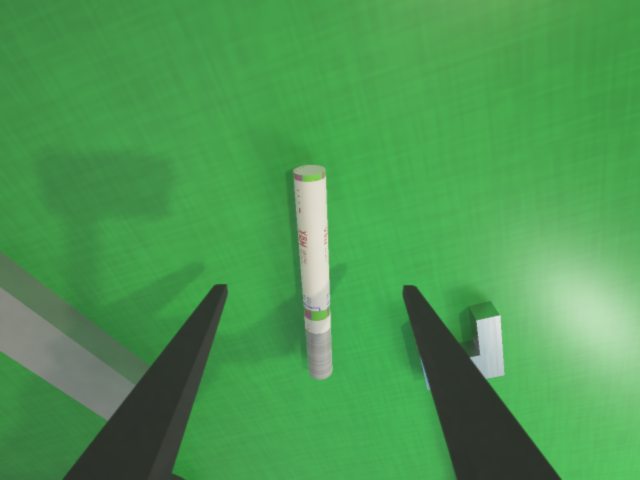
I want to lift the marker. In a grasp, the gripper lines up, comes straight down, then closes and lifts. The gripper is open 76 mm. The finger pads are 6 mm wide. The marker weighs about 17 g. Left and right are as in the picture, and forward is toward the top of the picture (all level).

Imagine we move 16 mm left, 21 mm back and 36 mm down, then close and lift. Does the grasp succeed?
No
